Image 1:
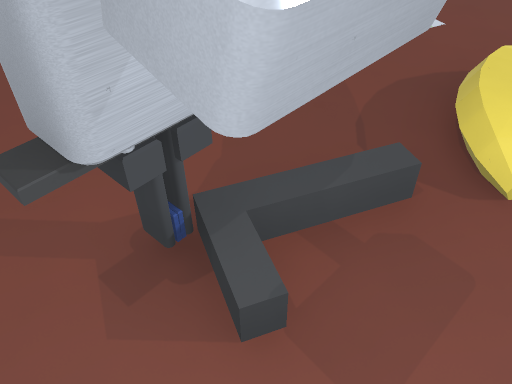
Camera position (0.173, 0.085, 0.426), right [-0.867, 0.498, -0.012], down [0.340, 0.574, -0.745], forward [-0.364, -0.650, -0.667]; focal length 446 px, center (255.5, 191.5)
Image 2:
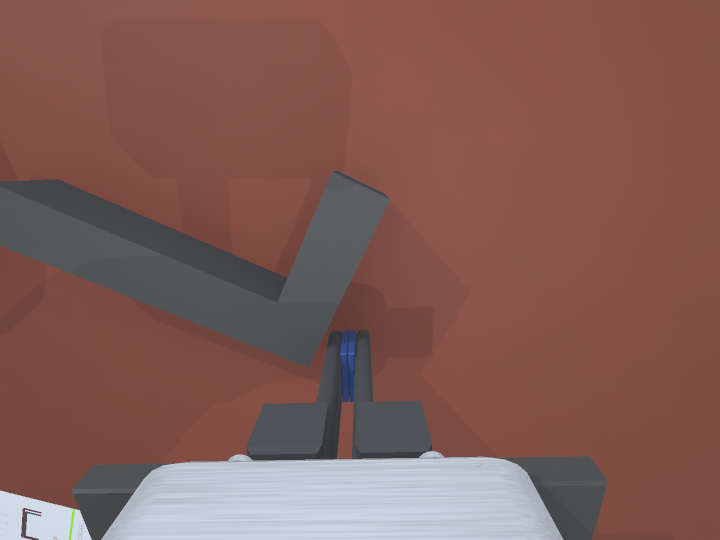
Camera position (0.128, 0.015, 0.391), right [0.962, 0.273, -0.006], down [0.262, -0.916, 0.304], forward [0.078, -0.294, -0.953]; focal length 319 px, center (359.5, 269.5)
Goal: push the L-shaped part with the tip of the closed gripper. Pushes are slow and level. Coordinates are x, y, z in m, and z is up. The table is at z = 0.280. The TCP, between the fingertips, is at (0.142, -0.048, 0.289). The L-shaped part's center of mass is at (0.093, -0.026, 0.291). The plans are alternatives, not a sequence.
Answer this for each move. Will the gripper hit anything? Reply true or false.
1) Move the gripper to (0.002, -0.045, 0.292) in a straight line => true
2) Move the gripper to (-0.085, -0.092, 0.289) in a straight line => true
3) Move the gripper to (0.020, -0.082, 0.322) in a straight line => true
